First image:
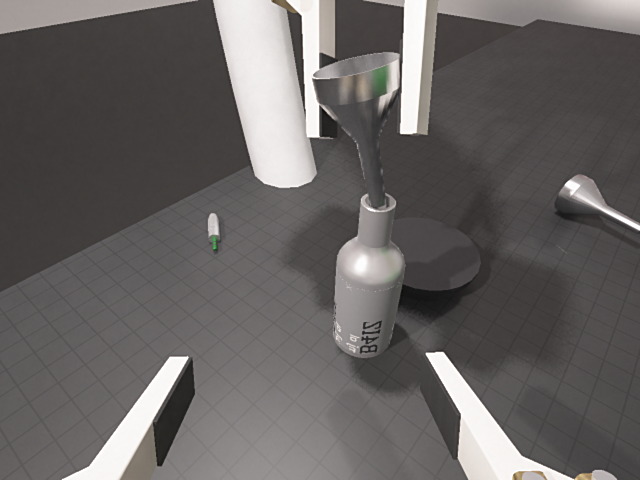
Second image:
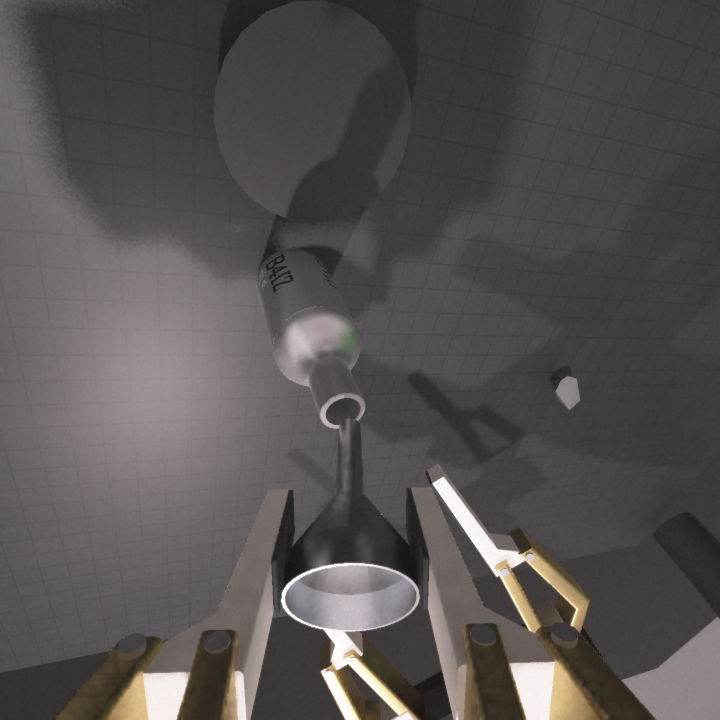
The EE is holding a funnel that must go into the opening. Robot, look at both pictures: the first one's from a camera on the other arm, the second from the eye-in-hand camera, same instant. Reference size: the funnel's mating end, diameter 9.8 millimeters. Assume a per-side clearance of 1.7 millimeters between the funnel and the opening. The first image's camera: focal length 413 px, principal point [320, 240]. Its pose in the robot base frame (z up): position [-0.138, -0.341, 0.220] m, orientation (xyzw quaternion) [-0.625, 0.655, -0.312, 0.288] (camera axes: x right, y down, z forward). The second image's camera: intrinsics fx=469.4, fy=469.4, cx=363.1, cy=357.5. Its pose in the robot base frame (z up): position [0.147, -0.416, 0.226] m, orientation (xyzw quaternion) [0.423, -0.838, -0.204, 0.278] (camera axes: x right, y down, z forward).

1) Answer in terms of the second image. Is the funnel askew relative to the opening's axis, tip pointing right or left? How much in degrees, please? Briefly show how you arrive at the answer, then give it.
Tip at [349, 426]
50 mm back along its center line: [350, 551]
If it were straight, that would be at [396, 545]
The difference has a component of 45.1 px left
At about 3.51 px/mm, that's 45.1 / 3.51 = 12.8 mm
Its tail end leans asin(12.8 / 50) = 15° that way, so its tip points right
So: 15 degrees right
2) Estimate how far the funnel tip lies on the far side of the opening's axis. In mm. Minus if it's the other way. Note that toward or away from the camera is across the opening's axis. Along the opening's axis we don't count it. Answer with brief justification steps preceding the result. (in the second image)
The second image: tip at [349, 426], opening at [343, 411]
The first image: tip at [378, 203], opening at [378, 201]
Let g be the gap along the axis, d the offset away from the second image's camera, and s the offset to the right in the second image
s ≈ 0.3 mm
In the second image it looks 5.7 mm out along the axis: 0.71 g + 0.7 d = 5.7
In the first image it looks -1.2 mm out along the axis: 0.83 g - 0.56 d - 0.03 s = -1.2
Solving: g = 2.4 mm, d = 5.7 mm
So: +5.7
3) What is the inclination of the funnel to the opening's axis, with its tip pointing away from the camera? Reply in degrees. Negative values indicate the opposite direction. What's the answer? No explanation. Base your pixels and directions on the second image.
+4
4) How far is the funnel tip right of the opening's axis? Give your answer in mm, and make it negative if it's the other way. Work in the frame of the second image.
+0.3
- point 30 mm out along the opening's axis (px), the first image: [385, 145]
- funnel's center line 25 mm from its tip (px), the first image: [369, 155]
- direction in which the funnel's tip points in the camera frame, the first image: [0.22, 0.82, 0.52]
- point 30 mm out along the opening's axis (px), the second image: [367, 474]
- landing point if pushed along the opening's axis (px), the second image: [347, 421]
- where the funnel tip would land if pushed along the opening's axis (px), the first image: [377, 207]
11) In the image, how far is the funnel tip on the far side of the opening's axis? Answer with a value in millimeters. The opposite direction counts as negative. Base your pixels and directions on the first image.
-5.7
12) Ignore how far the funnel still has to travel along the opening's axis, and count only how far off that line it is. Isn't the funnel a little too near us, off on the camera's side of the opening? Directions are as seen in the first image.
Yes
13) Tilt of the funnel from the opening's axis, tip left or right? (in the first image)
right
